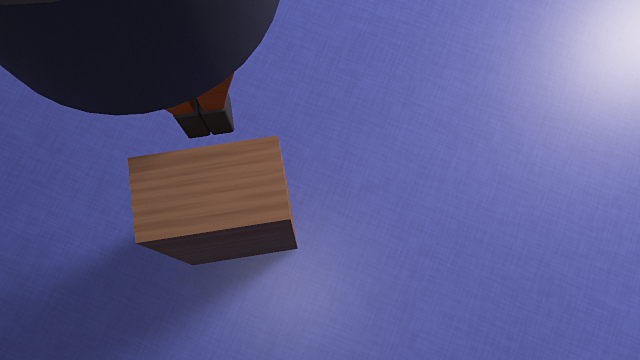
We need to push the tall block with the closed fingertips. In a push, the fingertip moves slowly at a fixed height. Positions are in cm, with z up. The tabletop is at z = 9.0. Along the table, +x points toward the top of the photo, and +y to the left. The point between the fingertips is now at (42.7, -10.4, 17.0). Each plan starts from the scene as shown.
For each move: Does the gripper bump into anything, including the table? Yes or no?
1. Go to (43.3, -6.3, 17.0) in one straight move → No
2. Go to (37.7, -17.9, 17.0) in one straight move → Yes
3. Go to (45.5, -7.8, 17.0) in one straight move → No
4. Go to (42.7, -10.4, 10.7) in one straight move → No
